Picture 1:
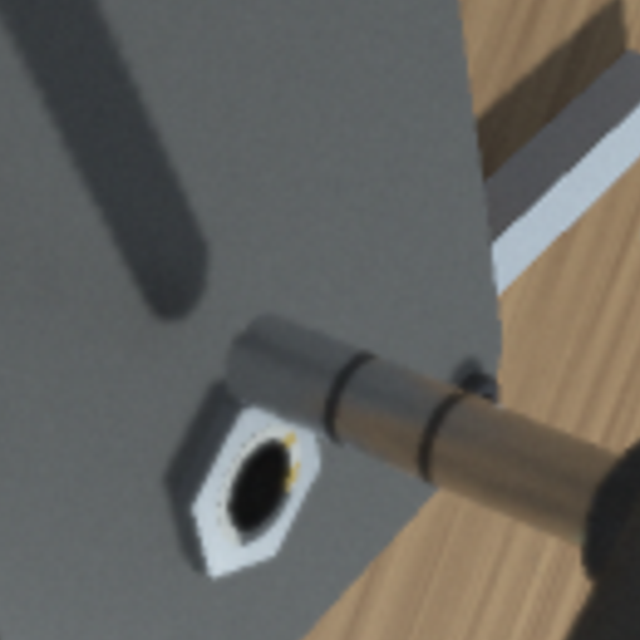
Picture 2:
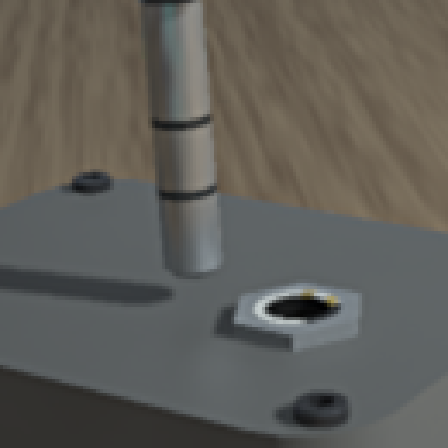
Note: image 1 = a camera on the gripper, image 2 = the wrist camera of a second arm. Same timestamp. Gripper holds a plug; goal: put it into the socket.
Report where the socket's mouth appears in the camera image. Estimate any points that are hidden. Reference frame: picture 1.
(259, 485)
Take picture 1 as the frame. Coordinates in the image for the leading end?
(246, 353)
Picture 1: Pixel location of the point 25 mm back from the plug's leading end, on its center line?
(557, 483)
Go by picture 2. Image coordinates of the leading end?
(193, 271)
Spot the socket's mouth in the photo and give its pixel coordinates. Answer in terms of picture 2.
(297, 307)
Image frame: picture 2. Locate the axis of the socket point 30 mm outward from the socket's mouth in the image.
(281, 17)
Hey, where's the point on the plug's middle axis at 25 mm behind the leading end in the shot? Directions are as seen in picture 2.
(173, 39)
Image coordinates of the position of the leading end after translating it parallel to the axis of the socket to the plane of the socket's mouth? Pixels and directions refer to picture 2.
(194, 286)
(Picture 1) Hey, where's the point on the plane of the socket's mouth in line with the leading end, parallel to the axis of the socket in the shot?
(226, 345)
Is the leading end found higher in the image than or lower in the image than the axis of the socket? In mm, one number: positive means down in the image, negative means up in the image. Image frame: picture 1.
-7.9
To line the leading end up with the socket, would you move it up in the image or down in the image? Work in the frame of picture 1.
Down
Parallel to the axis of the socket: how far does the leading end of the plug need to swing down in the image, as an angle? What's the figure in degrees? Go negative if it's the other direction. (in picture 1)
0
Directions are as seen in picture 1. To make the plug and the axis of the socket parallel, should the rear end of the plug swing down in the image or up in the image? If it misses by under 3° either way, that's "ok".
ok
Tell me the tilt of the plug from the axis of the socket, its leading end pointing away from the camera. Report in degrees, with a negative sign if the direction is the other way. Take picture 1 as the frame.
0
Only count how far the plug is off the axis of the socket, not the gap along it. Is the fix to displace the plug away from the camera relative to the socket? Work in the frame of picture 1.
Yes
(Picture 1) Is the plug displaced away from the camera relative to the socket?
No
